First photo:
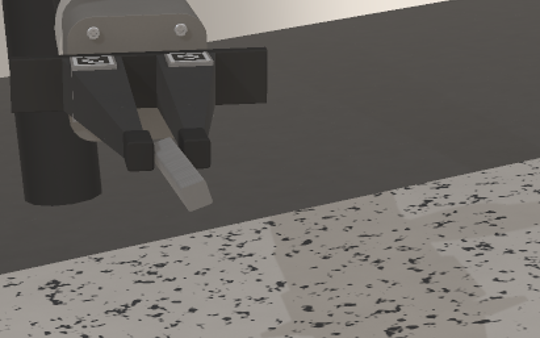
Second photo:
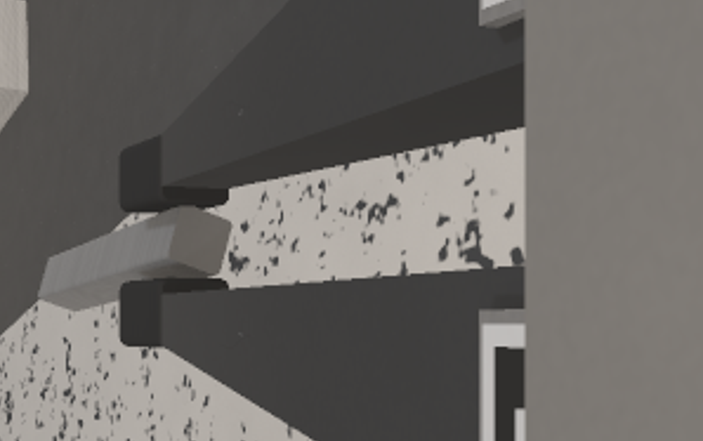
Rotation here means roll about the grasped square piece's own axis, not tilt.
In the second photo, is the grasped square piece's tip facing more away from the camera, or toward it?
away

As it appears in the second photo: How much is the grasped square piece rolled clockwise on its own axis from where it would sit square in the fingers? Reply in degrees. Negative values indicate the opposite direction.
+18

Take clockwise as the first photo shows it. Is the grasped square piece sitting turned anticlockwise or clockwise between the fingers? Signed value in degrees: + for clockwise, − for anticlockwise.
-18

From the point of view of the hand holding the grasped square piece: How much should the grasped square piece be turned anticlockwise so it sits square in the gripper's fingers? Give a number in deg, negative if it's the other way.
+18
